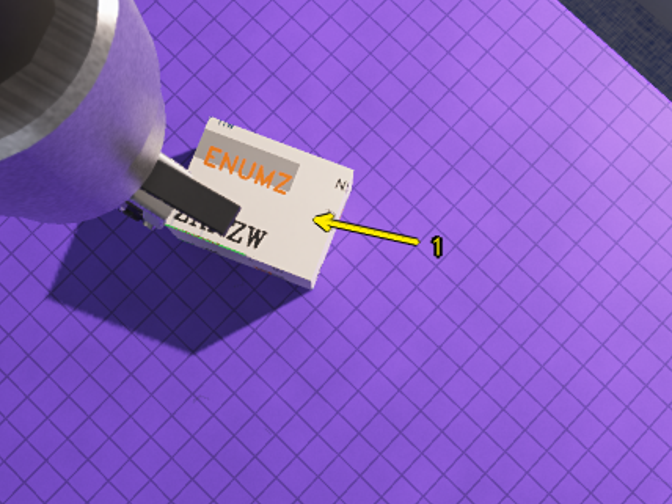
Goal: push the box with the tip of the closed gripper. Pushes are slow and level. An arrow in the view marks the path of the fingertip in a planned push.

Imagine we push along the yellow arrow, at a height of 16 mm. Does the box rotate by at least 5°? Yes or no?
No
